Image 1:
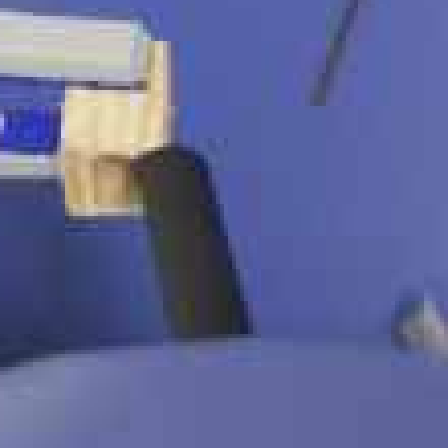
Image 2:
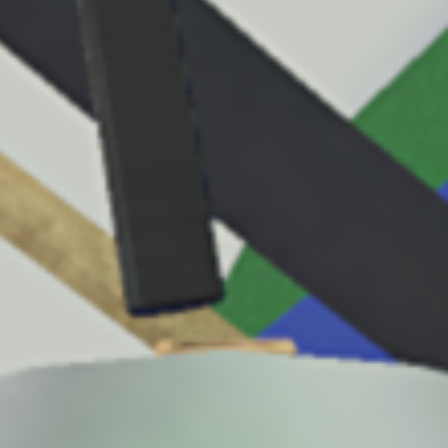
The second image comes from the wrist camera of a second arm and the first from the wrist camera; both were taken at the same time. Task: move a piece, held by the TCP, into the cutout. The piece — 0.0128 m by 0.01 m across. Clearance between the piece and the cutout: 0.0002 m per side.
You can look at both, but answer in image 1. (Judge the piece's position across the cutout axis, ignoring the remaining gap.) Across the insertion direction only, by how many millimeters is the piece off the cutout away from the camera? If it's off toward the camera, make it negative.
-7 mm

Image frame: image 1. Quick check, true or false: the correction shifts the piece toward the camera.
False

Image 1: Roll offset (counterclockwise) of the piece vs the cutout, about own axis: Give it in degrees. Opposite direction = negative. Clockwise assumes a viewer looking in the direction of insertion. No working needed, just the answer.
+16

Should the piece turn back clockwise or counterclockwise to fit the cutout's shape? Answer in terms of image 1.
clockwise

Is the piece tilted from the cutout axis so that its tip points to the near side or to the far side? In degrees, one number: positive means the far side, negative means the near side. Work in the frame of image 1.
+11

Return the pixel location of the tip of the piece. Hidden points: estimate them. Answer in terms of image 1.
[166, 175]

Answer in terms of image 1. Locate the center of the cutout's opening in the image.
[115, 182]

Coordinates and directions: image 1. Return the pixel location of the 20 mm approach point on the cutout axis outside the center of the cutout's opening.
[109, 288]

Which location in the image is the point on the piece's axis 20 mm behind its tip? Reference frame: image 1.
[188, 267]

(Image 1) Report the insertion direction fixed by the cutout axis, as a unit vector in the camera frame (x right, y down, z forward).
[0.01, -0.73, 0.68]

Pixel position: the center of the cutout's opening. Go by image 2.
[225, 345]

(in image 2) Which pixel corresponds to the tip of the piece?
[176, 308]

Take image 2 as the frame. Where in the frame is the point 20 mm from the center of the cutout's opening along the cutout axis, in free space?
[224, 177]

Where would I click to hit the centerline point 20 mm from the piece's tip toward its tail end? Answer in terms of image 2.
[151, 154]

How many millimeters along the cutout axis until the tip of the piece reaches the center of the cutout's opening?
4 mm

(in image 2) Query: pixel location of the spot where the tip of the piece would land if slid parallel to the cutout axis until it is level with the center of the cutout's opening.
[176, 339]

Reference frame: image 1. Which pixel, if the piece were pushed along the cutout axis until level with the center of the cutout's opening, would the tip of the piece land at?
[167, 155]
